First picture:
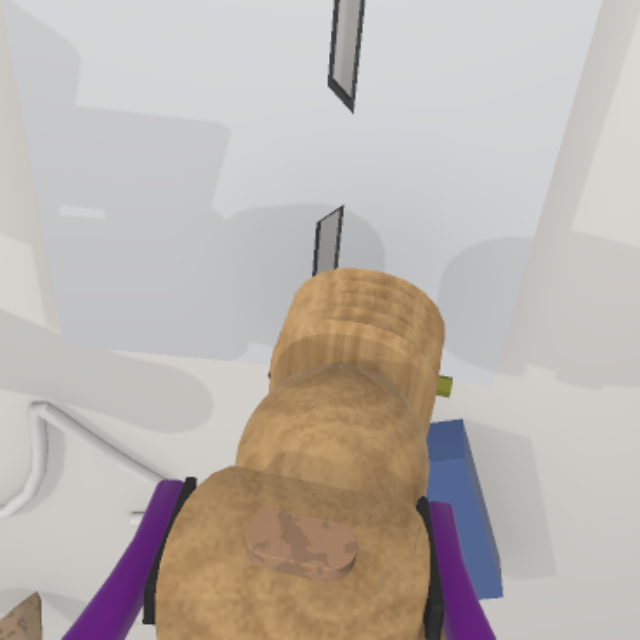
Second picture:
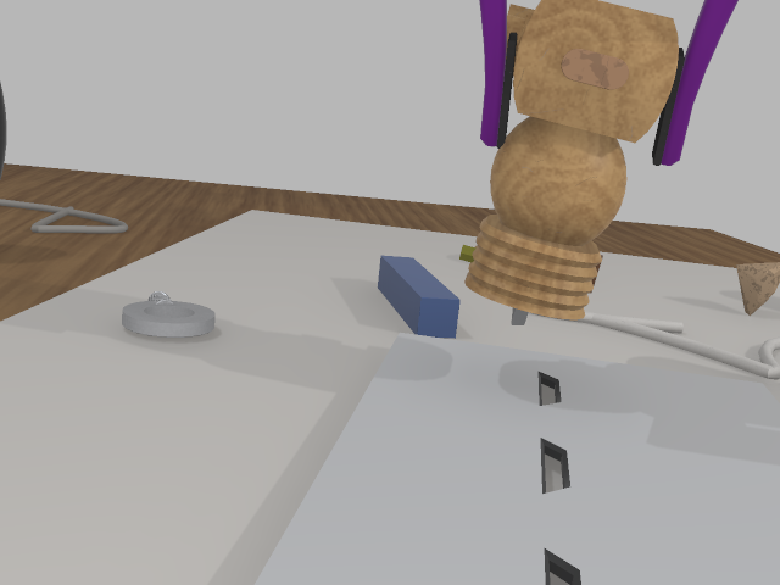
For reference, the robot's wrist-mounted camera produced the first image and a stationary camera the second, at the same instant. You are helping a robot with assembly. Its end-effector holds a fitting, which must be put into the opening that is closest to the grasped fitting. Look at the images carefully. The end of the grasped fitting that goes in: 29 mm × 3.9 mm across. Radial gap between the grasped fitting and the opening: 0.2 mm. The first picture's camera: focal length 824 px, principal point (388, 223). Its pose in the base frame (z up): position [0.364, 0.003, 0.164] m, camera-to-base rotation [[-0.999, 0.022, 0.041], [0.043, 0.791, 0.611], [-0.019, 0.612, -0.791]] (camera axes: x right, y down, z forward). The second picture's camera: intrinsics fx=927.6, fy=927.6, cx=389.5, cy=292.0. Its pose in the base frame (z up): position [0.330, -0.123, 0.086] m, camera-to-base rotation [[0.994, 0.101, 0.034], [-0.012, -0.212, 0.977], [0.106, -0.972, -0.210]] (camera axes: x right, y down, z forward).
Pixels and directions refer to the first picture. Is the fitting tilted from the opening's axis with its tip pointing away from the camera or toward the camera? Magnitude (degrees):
1° away
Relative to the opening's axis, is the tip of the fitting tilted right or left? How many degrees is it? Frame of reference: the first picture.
8° right
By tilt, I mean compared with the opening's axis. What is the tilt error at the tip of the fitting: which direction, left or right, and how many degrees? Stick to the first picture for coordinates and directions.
Right, 8°
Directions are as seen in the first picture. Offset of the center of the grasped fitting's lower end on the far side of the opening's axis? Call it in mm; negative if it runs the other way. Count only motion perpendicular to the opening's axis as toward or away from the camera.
2
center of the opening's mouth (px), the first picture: (326, 258)
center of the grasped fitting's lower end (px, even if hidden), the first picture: (369, 326)
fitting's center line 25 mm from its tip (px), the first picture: (348, 407)
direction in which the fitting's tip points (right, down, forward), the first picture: [0.16, -0.58, 0.80]
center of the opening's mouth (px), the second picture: (549, 388)
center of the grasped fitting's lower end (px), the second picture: (518, 315)
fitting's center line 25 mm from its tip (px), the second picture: (542, 232)
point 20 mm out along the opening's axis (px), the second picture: (559, 322)
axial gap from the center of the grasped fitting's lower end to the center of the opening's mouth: 20 mm
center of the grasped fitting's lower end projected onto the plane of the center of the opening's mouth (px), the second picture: (509, 380)
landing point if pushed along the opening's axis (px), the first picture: (372, 269)
